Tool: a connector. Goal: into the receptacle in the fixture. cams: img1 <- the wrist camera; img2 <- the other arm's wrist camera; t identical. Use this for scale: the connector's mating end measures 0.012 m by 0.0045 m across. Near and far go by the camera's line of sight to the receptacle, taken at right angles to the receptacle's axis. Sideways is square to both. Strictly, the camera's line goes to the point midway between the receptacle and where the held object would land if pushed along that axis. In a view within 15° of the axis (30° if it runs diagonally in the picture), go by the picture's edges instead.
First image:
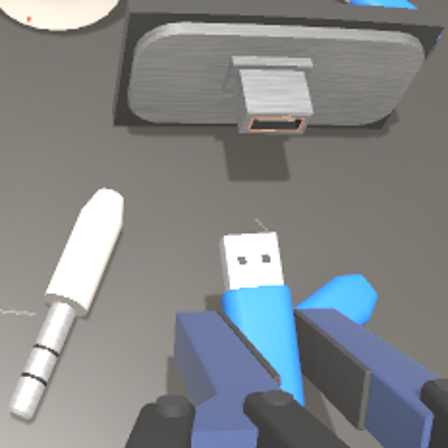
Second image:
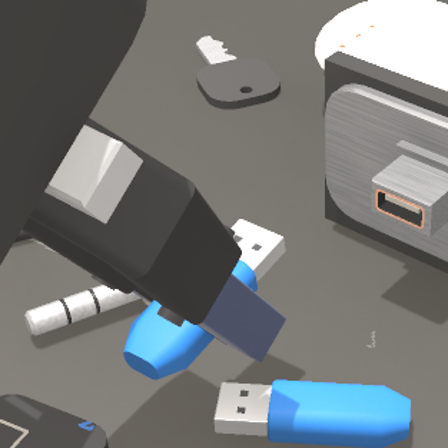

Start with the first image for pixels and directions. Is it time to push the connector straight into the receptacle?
No. Swing the connector's rear end 9° towards the camera, pivoting on its leading end. Move the connector 10.9 mm right and 10.8 mm away from the camera. Then guide it straight in.
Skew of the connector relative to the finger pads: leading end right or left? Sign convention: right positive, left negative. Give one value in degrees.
-3
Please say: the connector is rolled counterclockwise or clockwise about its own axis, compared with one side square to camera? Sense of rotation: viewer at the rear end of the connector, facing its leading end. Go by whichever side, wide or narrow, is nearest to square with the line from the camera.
clockwise
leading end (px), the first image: (247, 236)
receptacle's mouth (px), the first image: (276, 124)
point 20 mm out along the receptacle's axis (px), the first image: (289, 196)
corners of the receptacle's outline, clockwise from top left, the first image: (254, 118), (302, 118), (297, 130), (249, 129)
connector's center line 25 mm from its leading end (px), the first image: (262, 351)
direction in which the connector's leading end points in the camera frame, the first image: [-0.06, -0.94, 0.33]
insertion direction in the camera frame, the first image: [0.00, -0.89, 0.47]
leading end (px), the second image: (263, 234)
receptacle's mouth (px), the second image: (399, 208)
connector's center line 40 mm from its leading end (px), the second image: (150, 355)
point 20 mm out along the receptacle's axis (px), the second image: (349, 251)
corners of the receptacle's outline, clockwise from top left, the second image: (378, 190), (422, 209), (421, 227), (377, 208)
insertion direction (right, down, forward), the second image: [0.62, -0.54, 0.57]
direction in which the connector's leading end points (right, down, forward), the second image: [0.56, -0.67, 0.49]
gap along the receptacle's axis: 33.3 mm
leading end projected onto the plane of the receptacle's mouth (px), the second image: (352, 165)
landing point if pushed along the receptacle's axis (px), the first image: (227, 108)
